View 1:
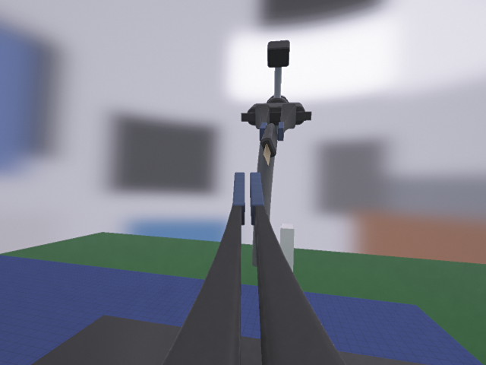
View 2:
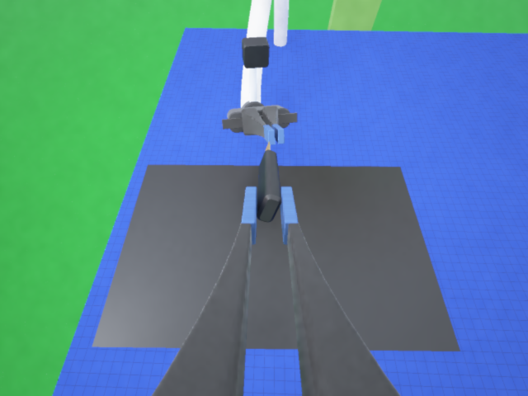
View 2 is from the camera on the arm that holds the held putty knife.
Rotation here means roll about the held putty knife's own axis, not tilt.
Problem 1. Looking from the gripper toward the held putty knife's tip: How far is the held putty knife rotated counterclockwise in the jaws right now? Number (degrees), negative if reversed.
-21
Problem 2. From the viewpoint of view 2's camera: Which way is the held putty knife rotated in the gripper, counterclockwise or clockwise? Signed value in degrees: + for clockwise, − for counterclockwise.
21
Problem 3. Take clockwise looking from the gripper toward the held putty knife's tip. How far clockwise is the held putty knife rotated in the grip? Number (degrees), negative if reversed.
21
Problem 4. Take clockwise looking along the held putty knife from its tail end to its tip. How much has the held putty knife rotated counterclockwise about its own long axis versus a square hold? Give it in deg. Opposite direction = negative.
-21
